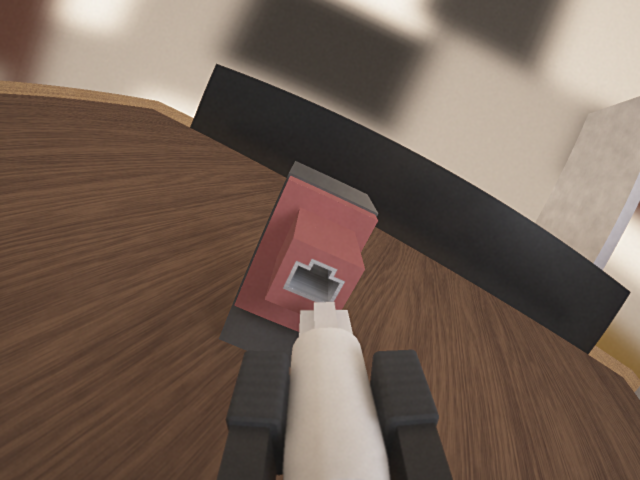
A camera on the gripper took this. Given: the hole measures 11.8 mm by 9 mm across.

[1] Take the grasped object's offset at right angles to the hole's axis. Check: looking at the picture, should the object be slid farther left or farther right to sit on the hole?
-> Farther left
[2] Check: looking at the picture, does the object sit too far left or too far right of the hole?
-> Too far right
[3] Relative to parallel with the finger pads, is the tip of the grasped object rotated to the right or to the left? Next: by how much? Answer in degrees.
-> 2° left
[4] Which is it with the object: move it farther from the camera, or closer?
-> Move it closer to the camera, 6.8 mm.
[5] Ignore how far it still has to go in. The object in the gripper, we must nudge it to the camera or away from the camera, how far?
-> To the camera, 6.8 mm.
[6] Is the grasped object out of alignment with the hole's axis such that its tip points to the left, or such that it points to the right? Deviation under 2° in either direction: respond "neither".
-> neither
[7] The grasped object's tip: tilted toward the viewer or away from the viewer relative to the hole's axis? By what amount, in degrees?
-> 5° away
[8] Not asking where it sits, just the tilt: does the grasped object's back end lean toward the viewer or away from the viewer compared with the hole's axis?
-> toward
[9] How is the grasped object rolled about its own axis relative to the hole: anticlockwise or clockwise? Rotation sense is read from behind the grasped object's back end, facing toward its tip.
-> anticlockwise
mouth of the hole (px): (313, 285)
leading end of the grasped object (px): (323, 321)
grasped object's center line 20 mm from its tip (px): (327, 367)
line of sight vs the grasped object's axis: 28°
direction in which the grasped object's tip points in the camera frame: [-0.03, -0.26, 0.97]
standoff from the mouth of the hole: 6.9 mm
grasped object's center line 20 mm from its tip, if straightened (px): (324, 374)
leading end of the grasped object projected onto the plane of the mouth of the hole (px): (323, 307)
